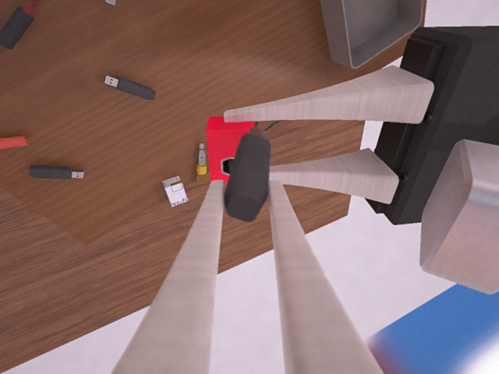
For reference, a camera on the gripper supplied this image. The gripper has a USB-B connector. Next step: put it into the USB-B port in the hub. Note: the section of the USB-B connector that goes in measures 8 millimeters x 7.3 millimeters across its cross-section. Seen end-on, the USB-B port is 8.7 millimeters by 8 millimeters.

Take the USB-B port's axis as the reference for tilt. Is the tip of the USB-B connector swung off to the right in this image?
Yes.

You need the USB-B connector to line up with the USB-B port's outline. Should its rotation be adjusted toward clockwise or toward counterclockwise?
It should be adjusted toward counterclockwise.

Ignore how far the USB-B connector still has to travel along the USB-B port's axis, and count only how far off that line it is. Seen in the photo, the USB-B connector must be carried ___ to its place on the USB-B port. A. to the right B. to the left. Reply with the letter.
B

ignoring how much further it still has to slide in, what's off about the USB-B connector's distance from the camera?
it's too close
